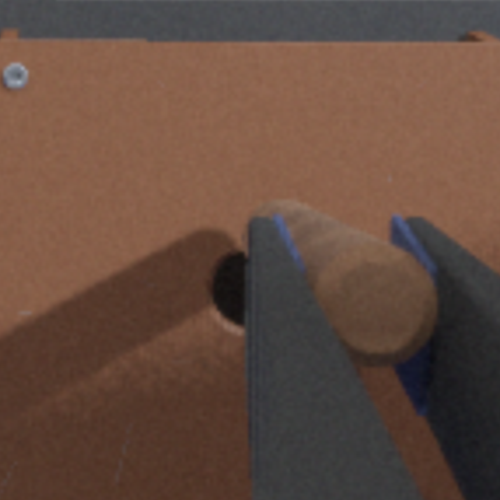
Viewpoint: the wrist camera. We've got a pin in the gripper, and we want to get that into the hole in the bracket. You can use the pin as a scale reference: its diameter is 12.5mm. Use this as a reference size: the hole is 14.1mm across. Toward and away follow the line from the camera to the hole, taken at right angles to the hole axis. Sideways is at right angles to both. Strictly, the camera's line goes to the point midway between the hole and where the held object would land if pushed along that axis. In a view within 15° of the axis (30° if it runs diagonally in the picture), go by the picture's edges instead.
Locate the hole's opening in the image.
(253, 291)

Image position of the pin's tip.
(280, 238)

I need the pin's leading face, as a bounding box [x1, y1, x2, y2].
[251, 209, 310, 267]

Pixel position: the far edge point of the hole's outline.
(270, 327)

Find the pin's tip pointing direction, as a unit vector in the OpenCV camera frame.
[0.05, 0.01, 1.00]

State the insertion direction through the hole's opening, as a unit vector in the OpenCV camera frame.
[0.01, -0.19, 0.98]

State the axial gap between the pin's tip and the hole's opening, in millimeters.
14

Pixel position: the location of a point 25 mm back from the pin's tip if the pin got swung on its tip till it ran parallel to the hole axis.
(306, 287)

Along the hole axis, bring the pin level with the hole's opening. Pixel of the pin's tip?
(268, 214)

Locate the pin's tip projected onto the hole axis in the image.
(265, 318)

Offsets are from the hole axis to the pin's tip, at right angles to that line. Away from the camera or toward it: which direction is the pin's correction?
Away from the camera.

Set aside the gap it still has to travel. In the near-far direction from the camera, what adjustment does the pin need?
Move it farther from the camera.

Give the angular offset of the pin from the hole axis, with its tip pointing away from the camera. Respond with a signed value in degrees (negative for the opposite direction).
11.3

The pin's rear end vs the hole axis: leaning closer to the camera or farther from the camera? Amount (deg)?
11.3° closer
